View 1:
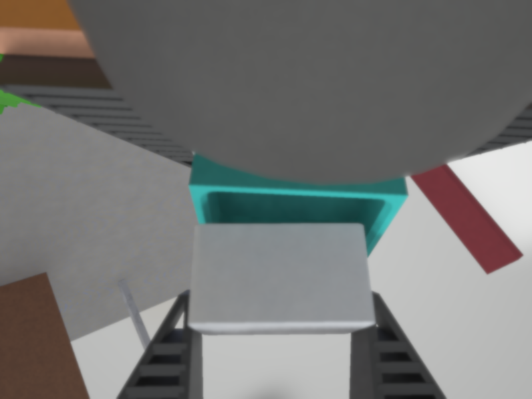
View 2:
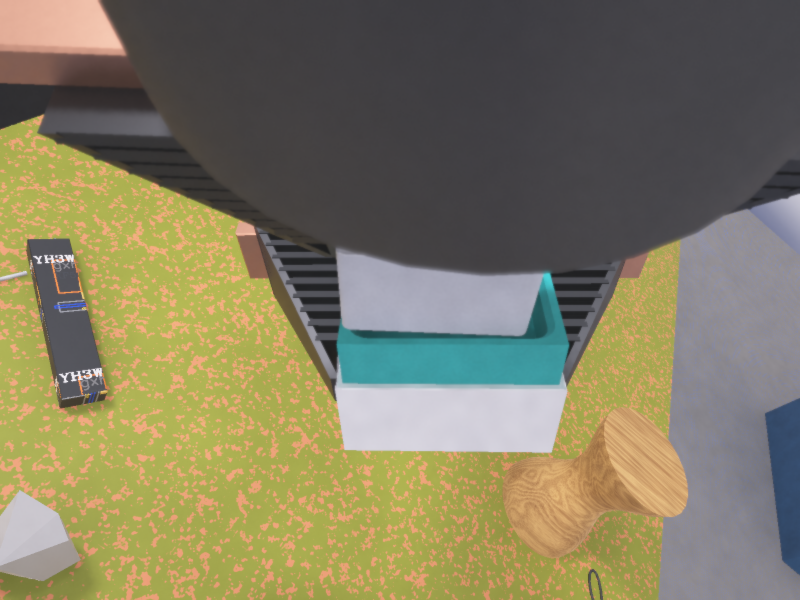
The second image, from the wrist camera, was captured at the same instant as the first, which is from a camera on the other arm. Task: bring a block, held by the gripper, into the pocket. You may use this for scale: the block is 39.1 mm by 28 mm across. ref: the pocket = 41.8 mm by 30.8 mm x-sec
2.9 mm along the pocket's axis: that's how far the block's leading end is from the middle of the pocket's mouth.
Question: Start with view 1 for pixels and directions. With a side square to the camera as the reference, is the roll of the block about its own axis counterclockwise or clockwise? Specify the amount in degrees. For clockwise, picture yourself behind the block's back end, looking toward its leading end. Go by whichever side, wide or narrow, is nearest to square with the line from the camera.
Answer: 3 degrees clockwise
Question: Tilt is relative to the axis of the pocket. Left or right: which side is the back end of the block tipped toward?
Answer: Right
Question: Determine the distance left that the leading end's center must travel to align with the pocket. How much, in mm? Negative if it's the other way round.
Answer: -3.7
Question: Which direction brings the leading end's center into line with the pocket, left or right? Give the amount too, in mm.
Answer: 3.7 mm right
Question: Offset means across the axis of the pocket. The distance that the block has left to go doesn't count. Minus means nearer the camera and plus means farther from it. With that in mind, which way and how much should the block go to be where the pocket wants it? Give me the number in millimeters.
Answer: -2.1 mm
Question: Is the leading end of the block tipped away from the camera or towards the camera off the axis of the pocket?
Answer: Towards
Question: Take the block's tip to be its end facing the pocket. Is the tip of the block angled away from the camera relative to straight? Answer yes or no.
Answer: no
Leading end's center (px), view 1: (276, 242)
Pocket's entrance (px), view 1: (291, 229)
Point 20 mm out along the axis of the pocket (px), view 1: (291, 305)
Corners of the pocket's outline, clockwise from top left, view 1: (204, 193), (389, 202), (358, 256), (216, 249)
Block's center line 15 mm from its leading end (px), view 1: (278, 300)
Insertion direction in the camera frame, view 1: [0.04, -0.85, 0.52]
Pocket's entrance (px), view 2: (448, 287)
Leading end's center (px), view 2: (433, 284)
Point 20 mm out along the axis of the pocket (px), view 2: (451, 213)
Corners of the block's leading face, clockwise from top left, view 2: (352, 239), (513, 245), (527, 336), (341, 329)
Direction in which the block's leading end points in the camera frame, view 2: [-0.02, 0.66, 0.75]
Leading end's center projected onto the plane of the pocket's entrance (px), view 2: (433, 293)
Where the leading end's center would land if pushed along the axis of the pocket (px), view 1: (277, 232)
